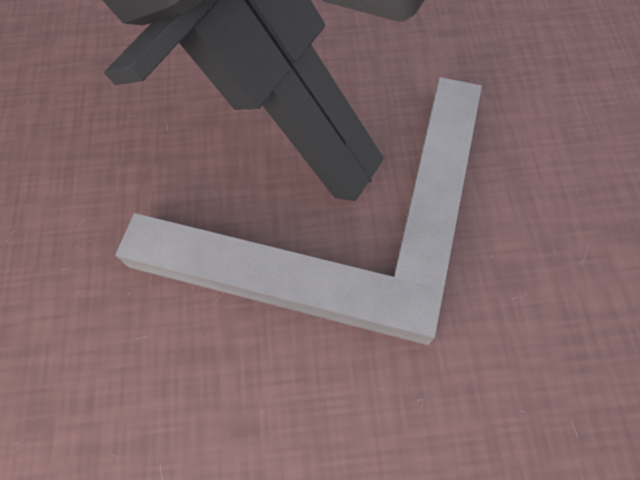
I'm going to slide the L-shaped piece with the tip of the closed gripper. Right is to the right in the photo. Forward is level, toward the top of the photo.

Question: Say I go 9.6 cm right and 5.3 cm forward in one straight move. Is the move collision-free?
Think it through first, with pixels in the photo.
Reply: Path of the gripper's tip: (360, 180) to (537, 91)
Height above the table: 1.6 cm to 1.6 cm
After 3.0 cm, a finger hits the L-shaped piece at (426, 137).
Answer: No
